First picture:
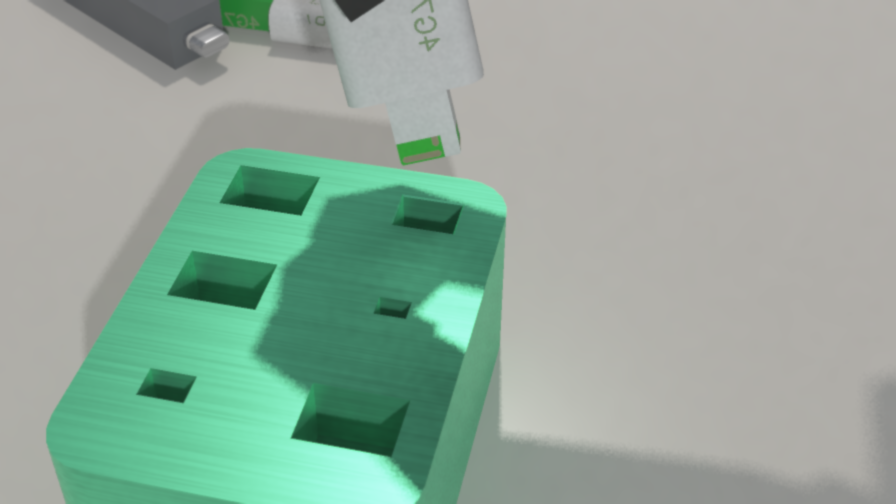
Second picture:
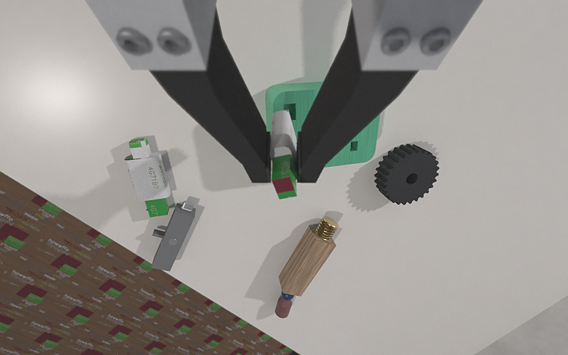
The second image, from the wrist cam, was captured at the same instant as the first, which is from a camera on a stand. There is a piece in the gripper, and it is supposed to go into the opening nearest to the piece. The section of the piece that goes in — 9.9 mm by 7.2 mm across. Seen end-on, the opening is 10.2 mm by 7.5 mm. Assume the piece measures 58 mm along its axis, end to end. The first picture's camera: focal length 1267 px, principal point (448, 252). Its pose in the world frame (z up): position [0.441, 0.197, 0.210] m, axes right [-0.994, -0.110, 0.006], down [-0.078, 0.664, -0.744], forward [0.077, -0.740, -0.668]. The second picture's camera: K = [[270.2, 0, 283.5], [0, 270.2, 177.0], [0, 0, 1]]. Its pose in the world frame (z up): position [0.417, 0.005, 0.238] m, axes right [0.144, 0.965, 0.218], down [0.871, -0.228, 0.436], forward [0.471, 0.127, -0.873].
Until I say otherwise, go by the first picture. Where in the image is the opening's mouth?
(427, 214)
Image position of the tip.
(431, 152)
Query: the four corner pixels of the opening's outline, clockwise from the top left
(403, 195), (463, 204), (453, 233), (391, 223)
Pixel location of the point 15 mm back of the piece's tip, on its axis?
(410, 65)
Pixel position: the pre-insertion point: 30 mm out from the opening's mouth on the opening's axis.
(426, 60)
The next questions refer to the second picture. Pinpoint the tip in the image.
(284, 117)
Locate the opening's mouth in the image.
(289, 112)
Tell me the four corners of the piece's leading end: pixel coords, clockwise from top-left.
(276, 112), (288, 109), (291, 123), (280, 125)
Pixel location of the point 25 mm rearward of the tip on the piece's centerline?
(284, 142)
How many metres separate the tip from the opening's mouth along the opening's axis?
0.0086 m
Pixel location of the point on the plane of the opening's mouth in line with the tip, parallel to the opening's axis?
(281, 114)
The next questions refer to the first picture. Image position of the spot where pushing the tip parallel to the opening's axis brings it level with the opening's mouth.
(431, 193)
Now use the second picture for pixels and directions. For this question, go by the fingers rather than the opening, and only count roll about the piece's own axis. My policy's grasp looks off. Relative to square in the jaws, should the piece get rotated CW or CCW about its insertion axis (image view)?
CW
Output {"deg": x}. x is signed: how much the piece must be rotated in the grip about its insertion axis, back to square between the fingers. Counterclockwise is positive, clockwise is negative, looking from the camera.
{"deg": -15}
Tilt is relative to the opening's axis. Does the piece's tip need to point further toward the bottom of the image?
Yes
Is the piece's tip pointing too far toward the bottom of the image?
No
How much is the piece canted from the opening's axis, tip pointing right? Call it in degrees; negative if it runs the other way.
12
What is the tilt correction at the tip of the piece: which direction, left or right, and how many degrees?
Left, 12°
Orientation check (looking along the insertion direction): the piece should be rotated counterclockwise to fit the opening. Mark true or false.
False
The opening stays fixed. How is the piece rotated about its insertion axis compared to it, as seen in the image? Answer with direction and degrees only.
counterclockwise 15 degrees
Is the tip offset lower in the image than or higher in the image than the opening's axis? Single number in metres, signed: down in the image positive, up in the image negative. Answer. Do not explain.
0.0008
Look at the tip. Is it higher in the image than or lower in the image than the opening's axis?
Lower
